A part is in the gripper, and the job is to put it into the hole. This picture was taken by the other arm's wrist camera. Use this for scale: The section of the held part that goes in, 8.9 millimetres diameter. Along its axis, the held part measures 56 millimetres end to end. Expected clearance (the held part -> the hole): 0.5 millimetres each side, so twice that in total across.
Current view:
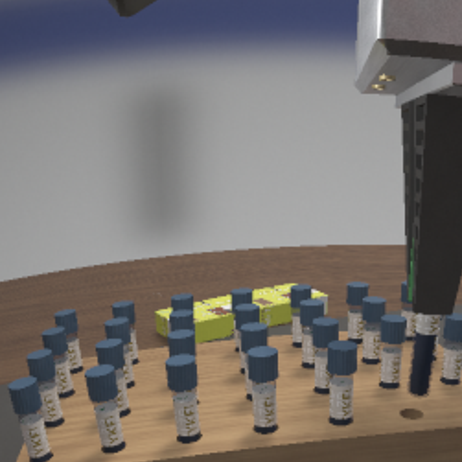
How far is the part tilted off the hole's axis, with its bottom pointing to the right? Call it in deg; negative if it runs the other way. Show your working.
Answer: Bottom at (418, 393)
30 mm back along its center line: (427, 324)
If it were straight, that would be at (424, 321)
The difference has a component of 3.1 px to the right
At about 2.68 px/mm, that's 3.1 / 2.68 = 1.2 mm
Its rear end leans asin(1.2 / 30) = 2° that way, so its bottom points to the left
=> -2

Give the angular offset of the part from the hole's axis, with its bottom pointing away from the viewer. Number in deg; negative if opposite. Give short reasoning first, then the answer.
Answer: If it were straight, the part would be seen about 66° from end-on
It's seen about 61° from end-on
Its rear end leans 66 - 61 = 5° toward the viewer, so its bottom points away from the viewer
=> 5
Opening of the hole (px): (411, 413)
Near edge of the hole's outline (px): (411, 419)
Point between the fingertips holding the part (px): (428, 306)
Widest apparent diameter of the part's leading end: 20 px
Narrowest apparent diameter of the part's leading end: 10 px
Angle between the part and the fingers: 6°
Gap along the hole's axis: 9.8 mm
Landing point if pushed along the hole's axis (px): (416, 414)
